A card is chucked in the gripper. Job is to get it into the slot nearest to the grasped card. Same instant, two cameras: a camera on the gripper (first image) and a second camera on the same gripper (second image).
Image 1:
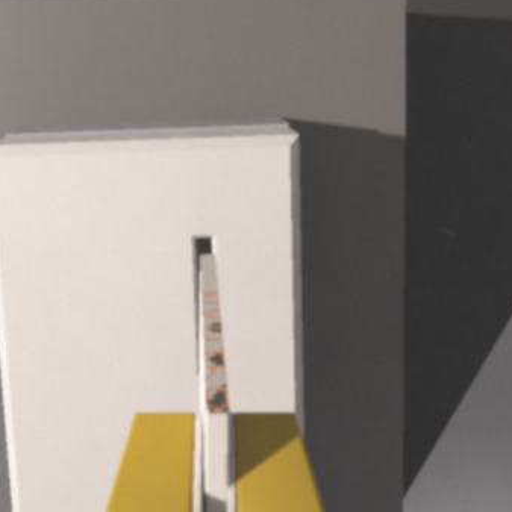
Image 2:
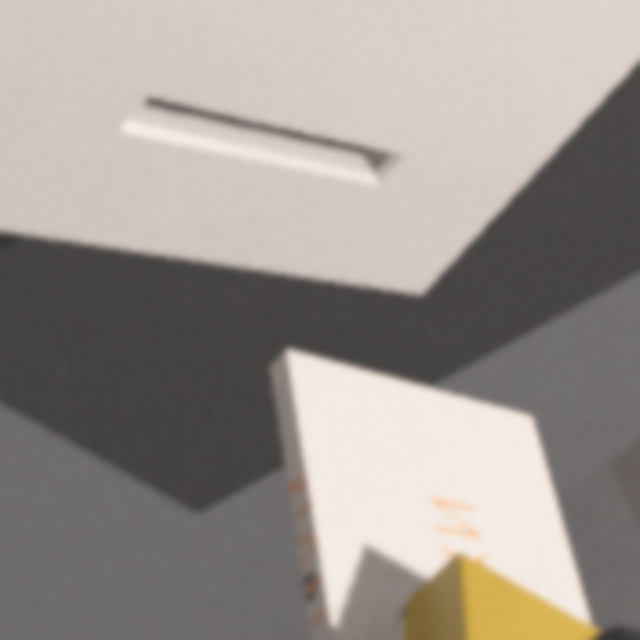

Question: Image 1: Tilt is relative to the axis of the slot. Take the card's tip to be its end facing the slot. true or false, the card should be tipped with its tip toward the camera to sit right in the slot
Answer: false

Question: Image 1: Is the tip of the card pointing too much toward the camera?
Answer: Yes

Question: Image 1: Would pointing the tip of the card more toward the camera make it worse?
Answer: Yes

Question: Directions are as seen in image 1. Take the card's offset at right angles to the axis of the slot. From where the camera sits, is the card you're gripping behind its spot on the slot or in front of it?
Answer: In front

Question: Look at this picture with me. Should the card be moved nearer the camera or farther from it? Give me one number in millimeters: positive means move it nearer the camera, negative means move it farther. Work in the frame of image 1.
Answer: -5.5 mm

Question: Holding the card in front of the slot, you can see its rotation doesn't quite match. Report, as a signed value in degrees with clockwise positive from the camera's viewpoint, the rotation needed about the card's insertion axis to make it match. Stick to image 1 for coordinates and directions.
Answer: -2 degrees

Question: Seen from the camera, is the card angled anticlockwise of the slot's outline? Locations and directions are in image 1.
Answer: No
